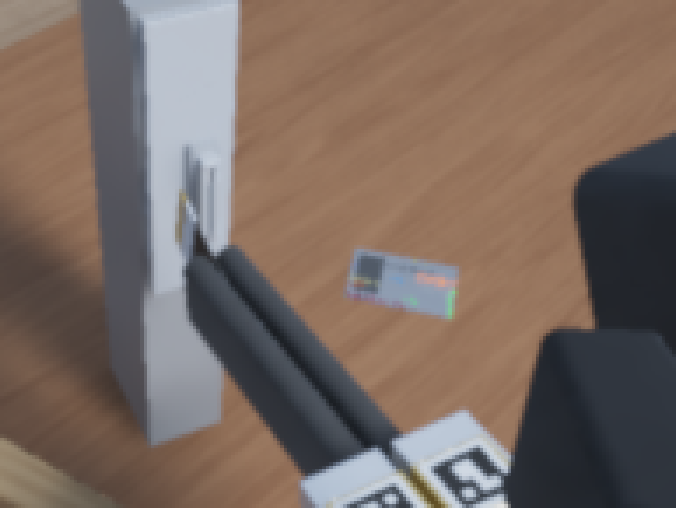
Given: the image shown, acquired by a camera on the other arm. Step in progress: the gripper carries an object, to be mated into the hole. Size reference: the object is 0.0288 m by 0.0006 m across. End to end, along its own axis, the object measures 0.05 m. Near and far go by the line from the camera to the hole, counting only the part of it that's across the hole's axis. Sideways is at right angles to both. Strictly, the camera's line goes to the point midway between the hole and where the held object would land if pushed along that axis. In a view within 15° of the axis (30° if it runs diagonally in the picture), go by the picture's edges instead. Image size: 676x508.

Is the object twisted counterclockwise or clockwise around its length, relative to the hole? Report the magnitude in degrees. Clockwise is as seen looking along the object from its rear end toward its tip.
counterclockwise, 5°
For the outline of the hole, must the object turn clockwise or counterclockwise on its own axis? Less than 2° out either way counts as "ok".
clockwise
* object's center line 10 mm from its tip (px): [192, 245]
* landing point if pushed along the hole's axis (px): [171, 204]
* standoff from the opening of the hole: 5 mm
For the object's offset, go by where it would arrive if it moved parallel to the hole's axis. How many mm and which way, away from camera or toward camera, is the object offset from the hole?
10 mm toward the camera.
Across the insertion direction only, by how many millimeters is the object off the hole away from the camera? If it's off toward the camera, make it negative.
-10 mm
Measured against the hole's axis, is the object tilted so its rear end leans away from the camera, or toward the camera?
away
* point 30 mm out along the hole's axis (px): [257, 278]
